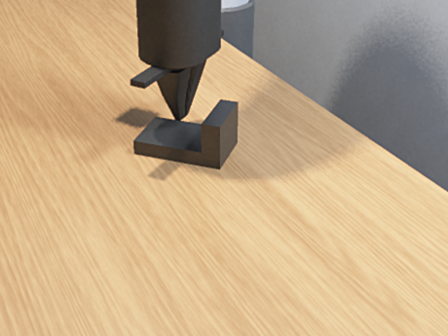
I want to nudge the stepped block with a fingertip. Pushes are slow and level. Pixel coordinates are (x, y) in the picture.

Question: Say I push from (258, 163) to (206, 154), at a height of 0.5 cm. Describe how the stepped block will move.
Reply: It slides, and turns clockwise by about 10° (seen from above).
